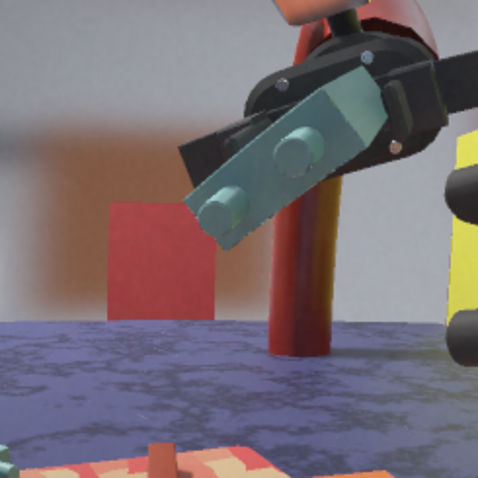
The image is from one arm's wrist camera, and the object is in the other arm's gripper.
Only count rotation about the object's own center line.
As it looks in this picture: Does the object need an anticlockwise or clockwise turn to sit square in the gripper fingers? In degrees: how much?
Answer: clockwise, 19.1°

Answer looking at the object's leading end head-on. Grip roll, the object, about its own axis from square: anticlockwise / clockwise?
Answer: anticlockwise

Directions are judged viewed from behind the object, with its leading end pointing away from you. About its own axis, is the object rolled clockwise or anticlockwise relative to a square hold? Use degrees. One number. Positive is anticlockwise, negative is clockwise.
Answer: -19.1
